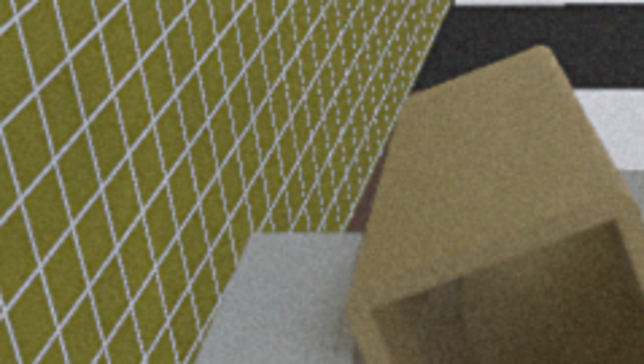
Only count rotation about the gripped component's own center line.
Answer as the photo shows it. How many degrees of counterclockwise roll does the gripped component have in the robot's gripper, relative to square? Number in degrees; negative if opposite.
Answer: 21.4
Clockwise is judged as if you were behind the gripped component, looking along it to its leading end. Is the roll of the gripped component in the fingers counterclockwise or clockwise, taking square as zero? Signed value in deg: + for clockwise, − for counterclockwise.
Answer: -21.4
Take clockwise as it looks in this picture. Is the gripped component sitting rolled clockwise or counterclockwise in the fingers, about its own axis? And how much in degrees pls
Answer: 21.4 degrees counterclockwise
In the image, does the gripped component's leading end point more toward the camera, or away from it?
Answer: Away
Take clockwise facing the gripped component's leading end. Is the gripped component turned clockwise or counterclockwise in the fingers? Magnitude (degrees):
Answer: 21.4 degrees clockwise
